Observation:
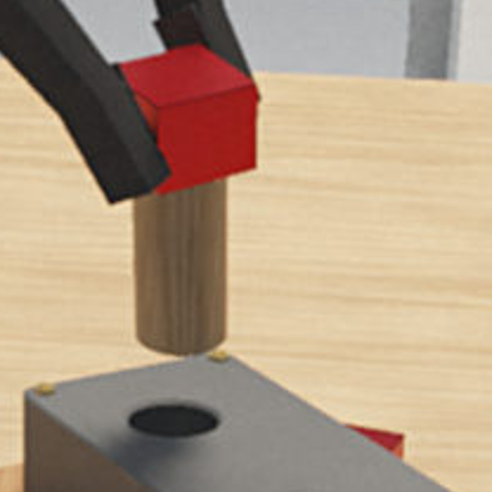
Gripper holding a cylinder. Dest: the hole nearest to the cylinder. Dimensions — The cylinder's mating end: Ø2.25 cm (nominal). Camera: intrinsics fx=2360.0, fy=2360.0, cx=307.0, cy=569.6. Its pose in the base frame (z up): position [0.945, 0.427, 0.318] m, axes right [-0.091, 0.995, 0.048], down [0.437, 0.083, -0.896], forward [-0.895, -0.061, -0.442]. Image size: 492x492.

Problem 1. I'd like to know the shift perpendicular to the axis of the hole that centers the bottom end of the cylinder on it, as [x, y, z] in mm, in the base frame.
[-5.4, -2.1, 0.0]

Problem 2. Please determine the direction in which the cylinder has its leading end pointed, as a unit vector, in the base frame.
[-0.17, 0.01, -0.99]

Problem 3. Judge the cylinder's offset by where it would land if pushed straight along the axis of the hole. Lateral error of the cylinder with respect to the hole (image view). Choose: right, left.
Right

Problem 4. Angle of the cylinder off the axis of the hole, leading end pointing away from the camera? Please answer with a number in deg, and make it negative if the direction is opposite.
+9

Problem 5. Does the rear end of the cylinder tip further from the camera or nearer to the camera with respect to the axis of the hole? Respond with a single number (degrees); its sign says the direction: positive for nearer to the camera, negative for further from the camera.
+9

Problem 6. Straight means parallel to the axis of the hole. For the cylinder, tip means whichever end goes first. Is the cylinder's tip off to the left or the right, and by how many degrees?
The right, 2°

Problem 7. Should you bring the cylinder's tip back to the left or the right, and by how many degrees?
The left, 2°

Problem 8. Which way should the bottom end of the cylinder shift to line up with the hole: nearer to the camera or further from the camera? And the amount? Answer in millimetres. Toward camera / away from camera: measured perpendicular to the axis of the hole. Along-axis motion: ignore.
further, 6 mm

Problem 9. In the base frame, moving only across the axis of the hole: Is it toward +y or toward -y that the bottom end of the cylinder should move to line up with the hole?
-y
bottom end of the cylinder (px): (181, 332)
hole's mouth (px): (173, 417)
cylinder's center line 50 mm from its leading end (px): (179, 142)
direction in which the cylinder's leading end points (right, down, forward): [-0.02, 0.81, 0.58]
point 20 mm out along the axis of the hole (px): (175, 342)
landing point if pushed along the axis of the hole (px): (178, 426)
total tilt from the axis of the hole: 10°
